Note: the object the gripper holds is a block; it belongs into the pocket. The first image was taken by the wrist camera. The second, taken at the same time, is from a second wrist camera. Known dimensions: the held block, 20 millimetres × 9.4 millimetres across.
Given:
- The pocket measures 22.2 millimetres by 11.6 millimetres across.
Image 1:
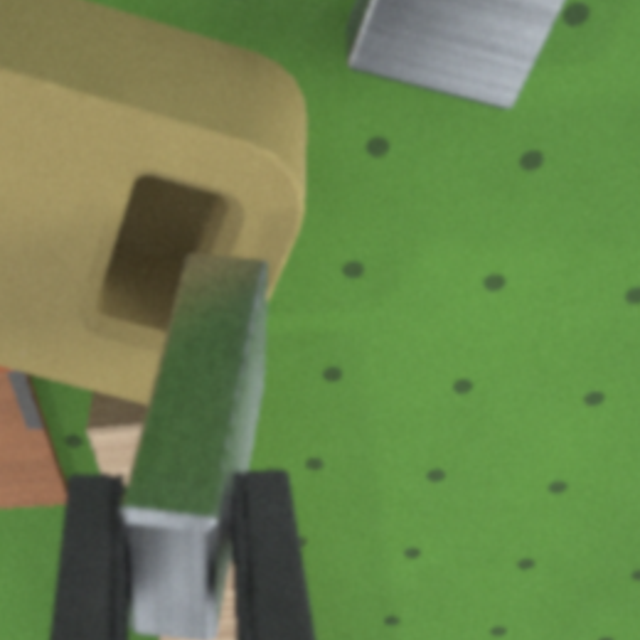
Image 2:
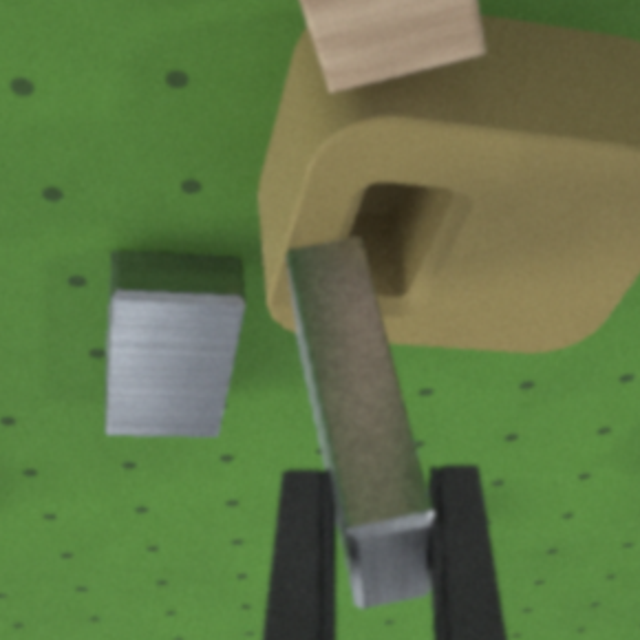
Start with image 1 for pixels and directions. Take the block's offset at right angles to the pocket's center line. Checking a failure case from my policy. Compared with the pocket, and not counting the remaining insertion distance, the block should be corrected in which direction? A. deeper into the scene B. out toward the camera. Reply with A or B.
B
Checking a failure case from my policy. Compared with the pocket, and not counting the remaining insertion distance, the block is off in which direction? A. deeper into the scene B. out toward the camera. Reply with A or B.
A
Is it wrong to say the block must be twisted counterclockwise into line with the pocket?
Yes
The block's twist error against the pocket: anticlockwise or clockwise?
The twist error is anticlockwise.
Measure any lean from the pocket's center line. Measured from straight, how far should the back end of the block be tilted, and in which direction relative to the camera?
1.9°, toward the camera
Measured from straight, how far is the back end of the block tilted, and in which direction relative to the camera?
1.9°, away from the camera
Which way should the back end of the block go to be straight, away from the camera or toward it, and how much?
Toward the camera, 1.9 degrees.
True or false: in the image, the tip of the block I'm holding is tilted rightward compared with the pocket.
True
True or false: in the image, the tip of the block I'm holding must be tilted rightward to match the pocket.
False
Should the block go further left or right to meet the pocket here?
left
